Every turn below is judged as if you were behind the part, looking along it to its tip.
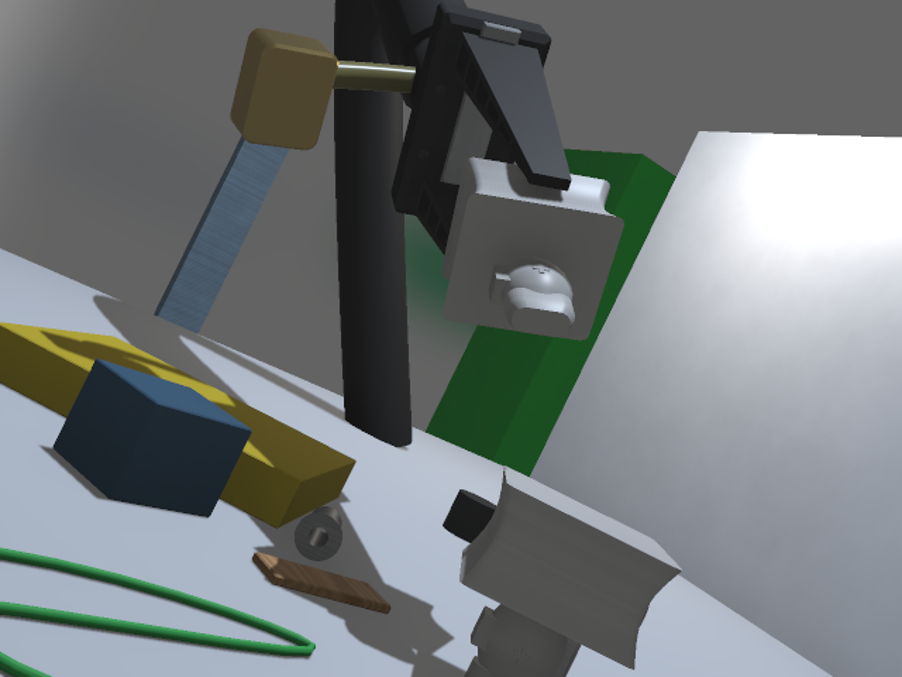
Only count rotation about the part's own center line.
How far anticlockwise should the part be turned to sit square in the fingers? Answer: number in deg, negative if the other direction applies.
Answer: +4
